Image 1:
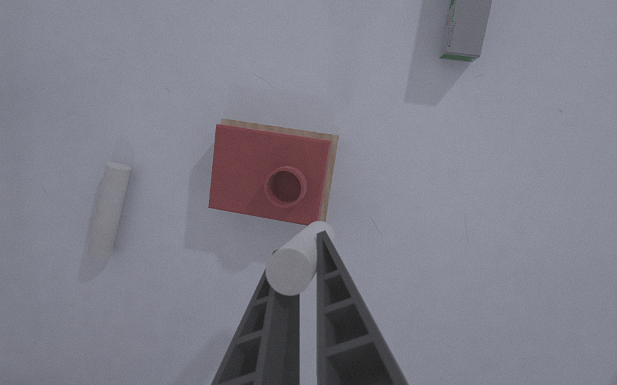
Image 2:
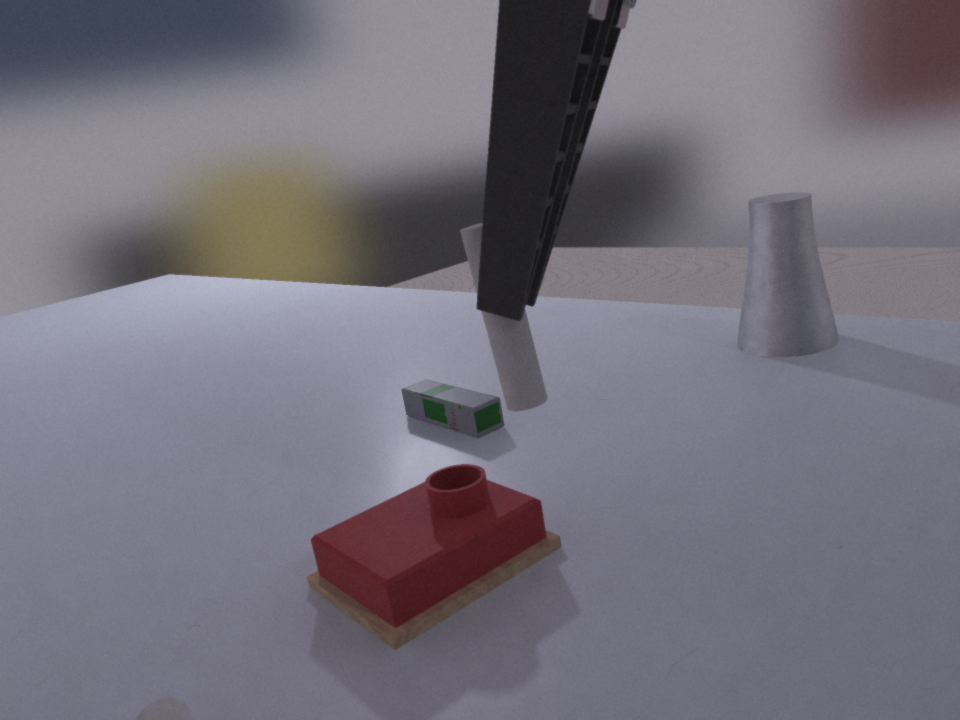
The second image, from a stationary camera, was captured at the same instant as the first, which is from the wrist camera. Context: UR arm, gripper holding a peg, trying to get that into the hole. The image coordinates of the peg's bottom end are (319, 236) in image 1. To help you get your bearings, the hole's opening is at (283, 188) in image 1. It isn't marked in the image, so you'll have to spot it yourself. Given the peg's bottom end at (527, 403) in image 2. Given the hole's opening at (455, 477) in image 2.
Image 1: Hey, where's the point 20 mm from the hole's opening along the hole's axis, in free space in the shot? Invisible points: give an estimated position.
(274, 194)
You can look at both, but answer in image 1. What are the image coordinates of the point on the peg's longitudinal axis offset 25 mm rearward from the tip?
(309, 247)
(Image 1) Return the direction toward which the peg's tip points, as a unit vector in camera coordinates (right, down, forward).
[0.18, -0.05, 0.98]
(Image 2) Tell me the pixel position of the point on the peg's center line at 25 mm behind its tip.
(508, 330)
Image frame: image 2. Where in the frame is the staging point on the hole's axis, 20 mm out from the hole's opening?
(444, 421)
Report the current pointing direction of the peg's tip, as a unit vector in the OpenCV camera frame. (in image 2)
[0.25, 0.94, 0.23]
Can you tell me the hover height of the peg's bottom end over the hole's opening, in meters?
0.0209
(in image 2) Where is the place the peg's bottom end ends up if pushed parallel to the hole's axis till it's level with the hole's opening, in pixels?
(536, 461)
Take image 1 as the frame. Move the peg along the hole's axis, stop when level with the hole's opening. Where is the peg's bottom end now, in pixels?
(324, 224)
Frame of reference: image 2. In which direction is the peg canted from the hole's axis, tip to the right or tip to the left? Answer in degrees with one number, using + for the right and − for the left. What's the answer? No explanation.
5
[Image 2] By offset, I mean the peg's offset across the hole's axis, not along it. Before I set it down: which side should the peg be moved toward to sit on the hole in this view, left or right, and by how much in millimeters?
Left, 27.4 millimeters
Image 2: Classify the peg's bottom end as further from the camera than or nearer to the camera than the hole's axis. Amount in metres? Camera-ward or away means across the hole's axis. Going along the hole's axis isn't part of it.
0.0018 m further
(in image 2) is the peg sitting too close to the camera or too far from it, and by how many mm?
too far from the camera, 1.8 mm
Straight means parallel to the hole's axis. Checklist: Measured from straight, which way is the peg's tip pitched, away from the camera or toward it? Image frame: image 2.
The tip is pitched 3° toward the camera.
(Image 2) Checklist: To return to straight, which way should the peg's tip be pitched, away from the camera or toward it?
The tip should be pitched 3° away from the camera.
